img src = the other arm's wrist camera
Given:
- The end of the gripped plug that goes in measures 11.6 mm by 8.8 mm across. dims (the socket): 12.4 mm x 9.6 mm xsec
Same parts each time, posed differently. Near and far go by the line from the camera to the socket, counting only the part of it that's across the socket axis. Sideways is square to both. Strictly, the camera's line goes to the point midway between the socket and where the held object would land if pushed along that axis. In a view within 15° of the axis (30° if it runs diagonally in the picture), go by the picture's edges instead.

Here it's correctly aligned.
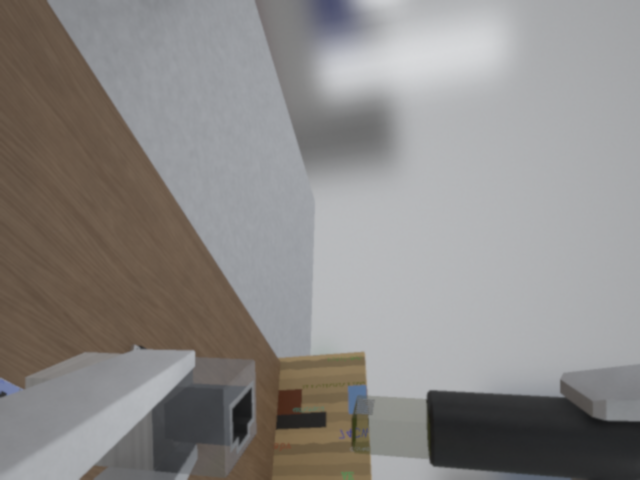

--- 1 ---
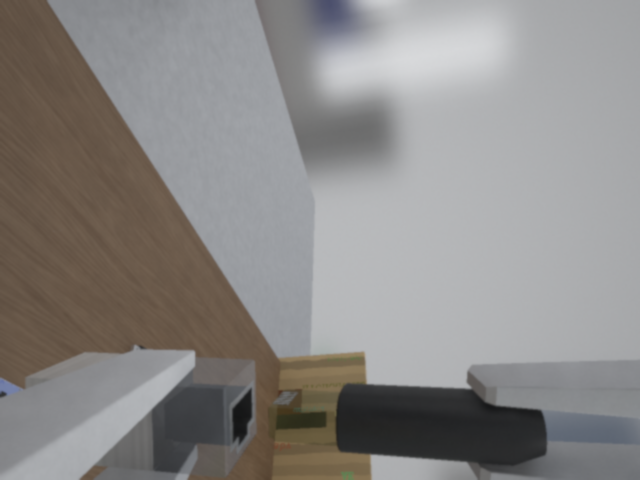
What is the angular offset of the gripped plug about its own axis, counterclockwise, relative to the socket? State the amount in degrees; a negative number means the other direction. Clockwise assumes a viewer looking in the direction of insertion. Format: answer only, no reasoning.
-2
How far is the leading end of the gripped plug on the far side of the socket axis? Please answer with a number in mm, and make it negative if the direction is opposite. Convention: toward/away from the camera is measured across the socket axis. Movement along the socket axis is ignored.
4.7
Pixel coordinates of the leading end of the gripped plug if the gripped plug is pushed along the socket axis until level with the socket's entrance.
(249, 410)
